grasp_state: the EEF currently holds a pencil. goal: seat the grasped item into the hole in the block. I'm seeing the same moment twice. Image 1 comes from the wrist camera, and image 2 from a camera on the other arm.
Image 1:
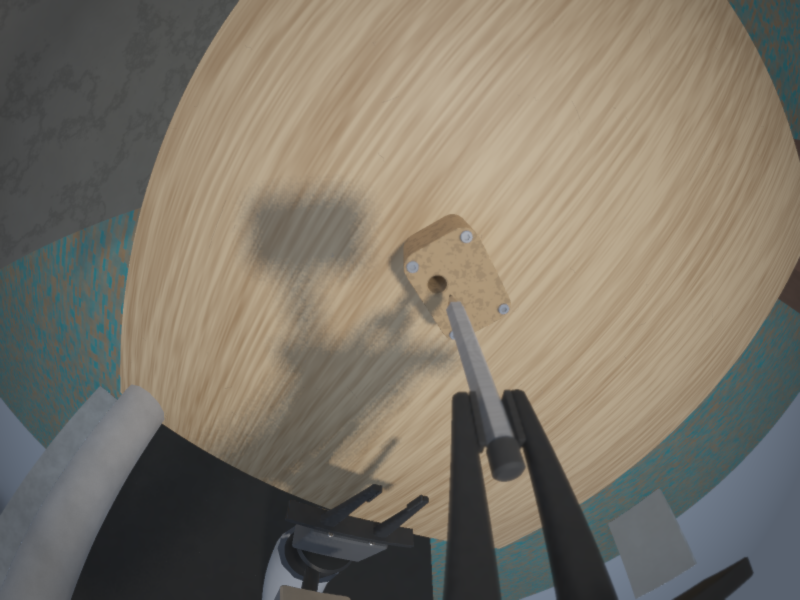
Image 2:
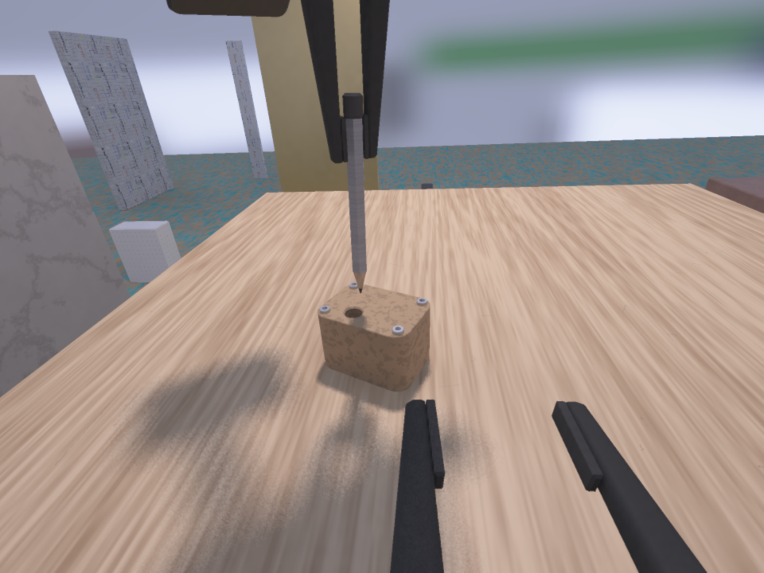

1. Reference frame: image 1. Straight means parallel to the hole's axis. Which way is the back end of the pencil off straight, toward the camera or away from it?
Away from the camera, by 2°.

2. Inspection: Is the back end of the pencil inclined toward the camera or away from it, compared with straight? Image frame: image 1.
The back end is inclined 2° away from the camera.

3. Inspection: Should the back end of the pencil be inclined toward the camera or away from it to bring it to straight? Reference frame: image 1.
The back end should be inclined 2° toward the camera.

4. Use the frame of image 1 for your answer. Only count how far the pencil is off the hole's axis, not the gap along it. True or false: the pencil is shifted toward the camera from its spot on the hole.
False

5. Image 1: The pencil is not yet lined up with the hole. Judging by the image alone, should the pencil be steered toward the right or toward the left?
Toward the left

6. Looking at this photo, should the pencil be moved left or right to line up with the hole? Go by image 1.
It should be moved left.
